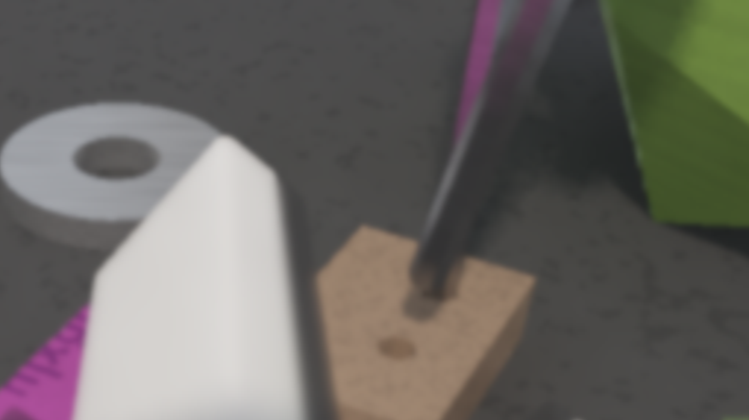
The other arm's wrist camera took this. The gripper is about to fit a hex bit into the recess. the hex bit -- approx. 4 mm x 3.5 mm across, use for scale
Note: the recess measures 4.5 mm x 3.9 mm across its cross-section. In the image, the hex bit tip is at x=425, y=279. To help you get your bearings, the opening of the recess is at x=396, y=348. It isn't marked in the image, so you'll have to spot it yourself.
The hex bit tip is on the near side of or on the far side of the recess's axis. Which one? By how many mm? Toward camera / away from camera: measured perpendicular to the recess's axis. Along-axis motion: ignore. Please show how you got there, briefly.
Bottom at x=425, y=279, recess at x=396, y=348
Gap along the axis ≈ 9.9 mm
Pushed straight in, it lands at x=411, y=357
Its miss has a component of 7.6 px to the near side
Scale that way ≈ 5.64 px/mm
Offset = 7.6 / 5.64 = 1.3 mm
Answer: 1.3 mm to the near side
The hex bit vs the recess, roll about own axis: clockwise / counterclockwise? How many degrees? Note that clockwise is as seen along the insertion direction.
Hard to tell from this view: somewhere between 22° clockwise and 9° counterclockwise. A closer look or another angle would help.
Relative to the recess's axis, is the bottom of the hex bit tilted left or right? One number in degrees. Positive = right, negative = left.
-9
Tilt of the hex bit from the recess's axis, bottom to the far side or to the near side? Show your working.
If it were straight, the hex bit would be seen about 57° from end-on
It's seen about 46° from end-on
Its top leans 57 - 46 = 11° to the near side, so its bottom points to the far side
Answer: far side
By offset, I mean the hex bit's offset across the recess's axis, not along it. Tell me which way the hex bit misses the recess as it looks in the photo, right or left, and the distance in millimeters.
Right, 1.7 millimeters
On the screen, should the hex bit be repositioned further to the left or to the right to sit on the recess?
It should be repositioned further to the left.
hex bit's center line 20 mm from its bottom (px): x=490, y=123
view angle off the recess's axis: 54°
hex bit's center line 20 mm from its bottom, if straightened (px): x=459, y=92
